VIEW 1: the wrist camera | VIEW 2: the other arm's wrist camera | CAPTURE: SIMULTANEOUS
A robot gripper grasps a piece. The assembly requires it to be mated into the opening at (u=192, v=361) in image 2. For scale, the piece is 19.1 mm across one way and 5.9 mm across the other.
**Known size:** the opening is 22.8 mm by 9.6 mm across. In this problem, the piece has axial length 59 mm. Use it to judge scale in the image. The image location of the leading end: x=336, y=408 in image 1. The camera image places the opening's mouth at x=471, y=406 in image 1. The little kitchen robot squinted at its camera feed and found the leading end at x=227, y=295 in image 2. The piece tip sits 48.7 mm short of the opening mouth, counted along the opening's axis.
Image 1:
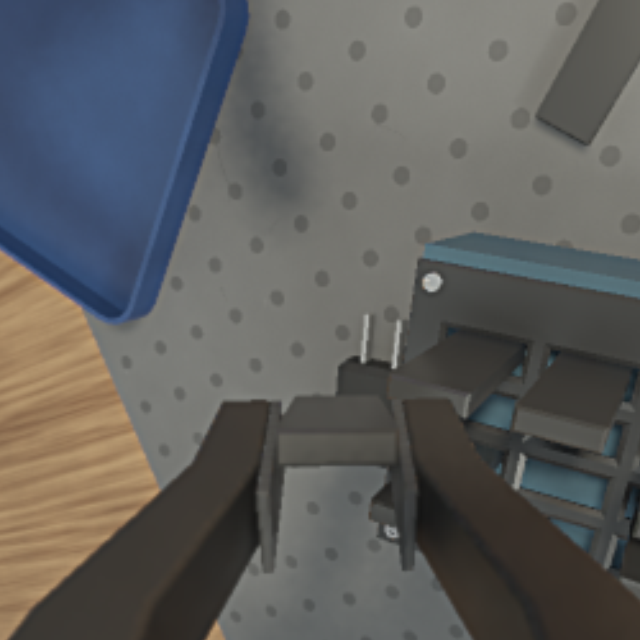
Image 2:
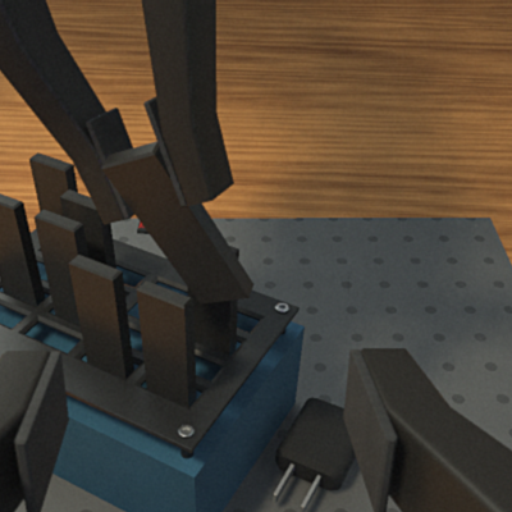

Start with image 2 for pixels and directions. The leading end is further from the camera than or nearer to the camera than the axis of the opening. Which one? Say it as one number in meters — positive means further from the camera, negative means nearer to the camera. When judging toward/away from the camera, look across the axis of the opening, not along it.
-0.0175
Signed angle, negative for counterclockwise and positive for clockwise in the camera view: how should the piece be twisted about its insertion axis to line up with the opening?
10.1°
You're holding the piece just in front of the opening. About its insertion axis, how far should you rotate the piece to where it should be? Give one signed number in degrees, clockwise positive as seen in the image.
+10.1°
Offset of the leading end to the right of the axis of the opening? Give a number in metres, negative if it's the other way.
0.0130
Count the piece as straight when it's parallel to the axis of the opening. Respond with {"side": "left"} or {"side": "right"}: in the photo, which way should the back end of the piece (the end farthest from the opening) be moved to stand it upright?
{"side": "right"}
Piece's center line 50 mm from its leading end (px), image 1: x=337, y=439
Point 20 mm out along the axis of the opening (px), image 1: x=450, y=427
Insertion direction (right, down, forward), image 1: [0.42, -0.30, 0.86]
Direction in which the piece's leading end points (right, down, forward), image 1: [-0.02, -0.14, 0.99]
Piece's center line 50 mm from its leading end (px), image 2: x=147, y=178
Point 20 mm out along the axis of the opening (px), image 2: x=191, y=324
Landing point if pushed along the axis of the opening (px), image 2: x=226, y=393
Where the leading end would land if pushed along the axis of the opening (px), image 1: x=410, y=362
